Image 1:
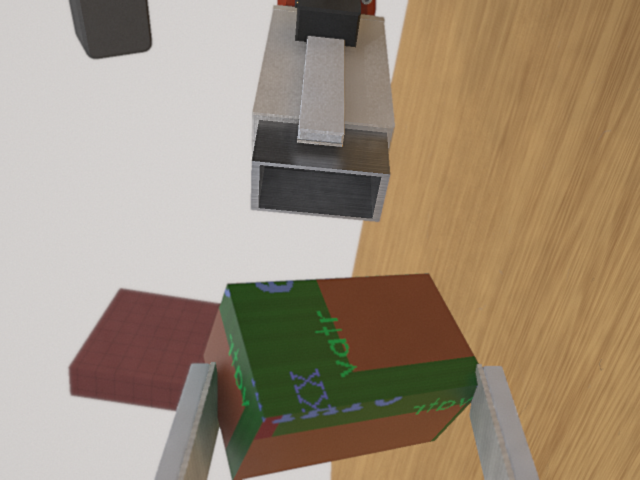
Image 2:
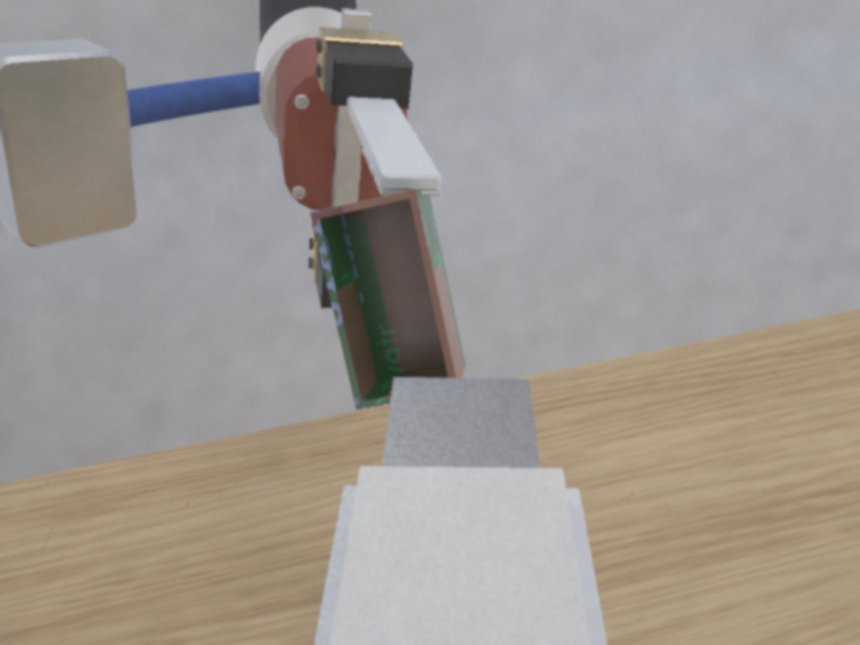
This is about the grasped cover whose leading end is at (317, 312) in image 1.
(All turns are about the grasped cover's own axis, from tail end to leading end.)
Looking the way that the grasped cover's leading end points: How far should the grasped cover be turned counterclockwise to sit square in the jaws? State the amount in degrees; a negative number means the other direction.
21
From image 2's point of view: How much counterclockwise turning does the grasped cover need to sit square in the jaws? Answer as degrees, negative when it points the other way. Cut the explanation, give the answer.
-21
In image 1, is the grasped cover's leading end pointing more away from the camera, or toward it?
Away
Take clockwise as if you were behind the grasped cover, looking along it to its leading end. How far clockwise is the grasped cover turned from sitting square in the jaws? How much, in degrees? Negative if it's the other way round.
21
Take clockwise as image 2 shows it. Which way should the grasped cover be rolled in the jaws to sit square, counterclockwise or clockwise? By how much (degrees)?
Clockwise, 21 degrees
